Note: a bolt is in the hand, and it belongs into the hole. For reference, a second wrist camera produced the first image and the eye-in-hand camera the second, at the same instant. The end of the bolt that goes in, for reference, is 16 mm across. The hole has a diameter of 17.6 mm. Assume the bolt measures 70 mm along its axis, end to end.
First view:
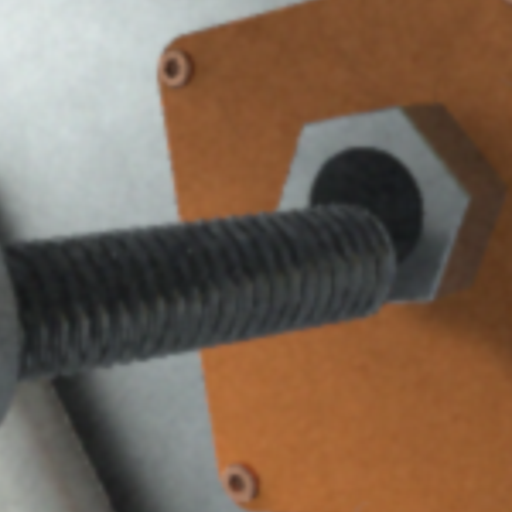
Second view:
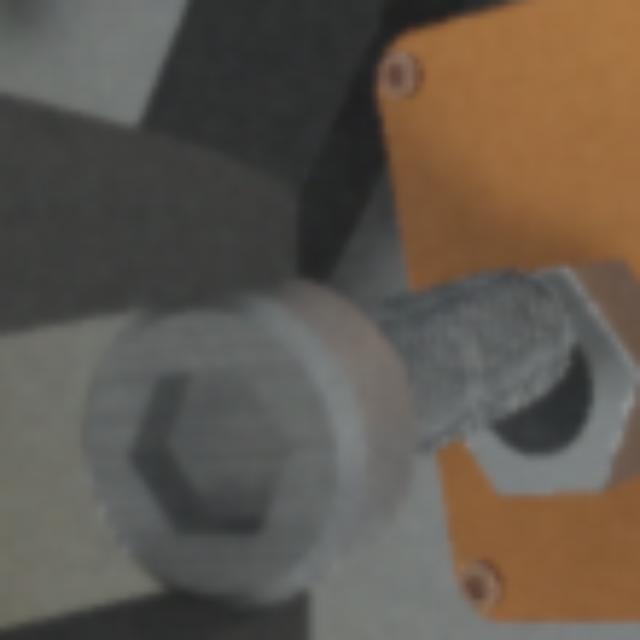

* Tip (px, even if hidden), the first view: [354, 260]
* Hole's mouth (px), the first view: [364, 209]
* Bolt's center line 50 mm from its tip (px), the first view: [32, 309]
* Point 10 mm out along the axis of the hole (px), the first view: [327, 217]
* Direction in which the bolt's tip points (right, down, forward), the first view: [0.84, -0.07, 0.54]
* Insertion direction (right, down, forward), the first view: [0.65, -0.07, 0.75]
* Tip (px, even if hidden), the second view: [511, 334]
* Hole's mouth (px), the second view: [530, 384]
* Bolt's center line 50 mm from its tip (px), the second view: [324, 408]
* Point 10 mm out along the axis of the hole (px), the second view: [481, 397]
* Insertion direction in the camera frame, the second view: [0.60, -0.07, 0.80]
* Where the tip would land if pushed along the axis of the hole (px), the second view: [527, 330]
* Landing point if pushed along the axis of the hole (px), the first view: [366, 256]

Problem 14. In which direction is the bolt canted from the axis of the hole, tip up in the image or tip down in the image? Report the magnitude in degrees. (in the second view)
Up, 4°

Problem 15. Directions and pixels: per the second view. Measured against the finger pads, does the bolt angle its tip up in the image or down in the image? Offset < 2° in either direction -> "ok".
ok

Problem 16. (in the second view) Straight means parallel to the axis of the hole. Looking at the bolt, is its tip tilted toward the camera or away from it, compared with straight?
away

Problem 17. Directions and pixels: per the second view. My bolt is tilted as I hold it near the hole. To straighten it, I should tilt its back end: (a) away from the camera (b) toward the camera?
a

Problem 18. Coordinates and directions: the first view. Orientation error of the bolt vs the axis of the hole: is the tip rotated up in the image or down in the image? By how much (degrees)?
Down, 4°

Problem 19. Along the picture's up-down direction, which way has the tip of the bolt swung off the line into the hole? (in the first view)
Downward

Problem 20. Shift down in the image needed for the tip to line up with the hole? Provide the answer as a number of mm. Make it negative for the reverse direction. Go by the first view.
-6.3

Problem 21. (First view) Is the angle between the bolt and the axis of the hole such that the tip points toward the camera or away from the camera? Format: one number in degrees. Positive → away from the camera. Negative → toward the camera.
-16

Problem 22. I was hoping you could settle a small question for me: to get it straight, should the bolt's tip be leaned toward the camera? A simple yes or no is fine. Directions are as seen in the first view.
No
